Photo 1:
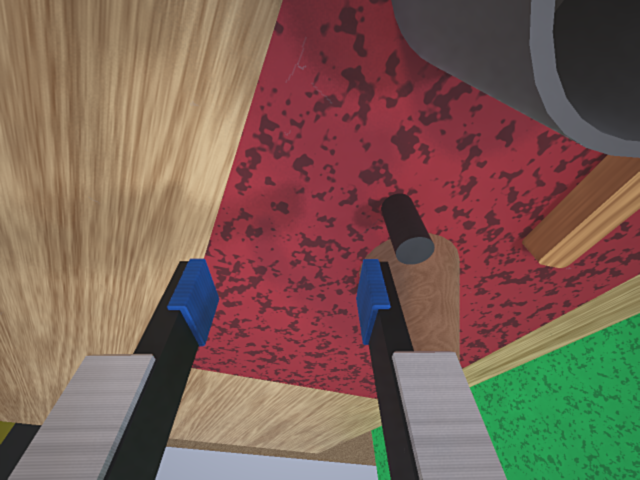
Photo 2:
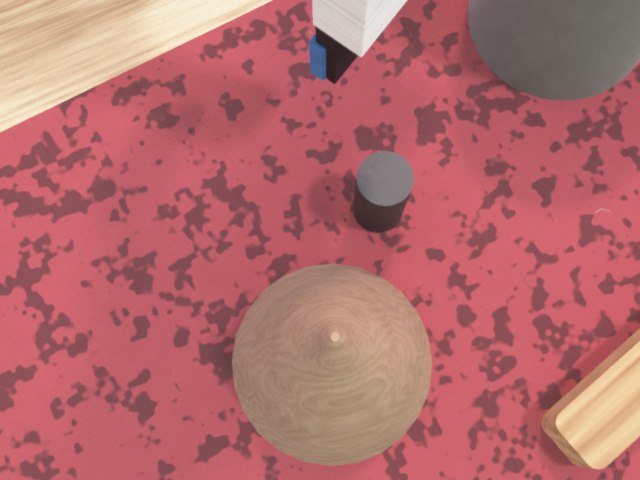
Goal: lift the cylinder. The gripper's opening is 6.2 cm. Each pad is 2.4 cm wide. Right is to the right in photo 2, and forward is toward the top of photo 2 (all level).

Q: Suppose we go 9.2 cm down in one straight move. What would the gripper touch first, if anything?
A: The table
